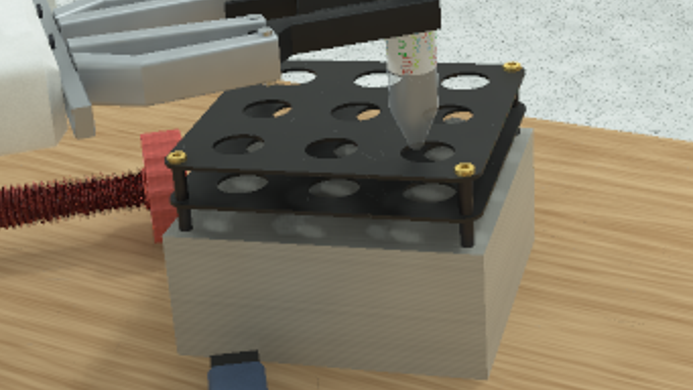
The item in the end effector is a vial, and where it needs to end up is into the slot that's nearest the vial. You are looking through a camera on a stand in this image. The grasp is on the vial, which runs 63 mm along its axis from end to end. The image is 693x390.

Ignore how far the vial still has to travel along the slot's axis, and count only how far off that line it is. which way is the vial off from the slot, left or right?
left
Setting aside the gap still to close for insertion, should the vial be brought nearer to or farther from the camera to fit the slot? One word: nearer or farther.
farther
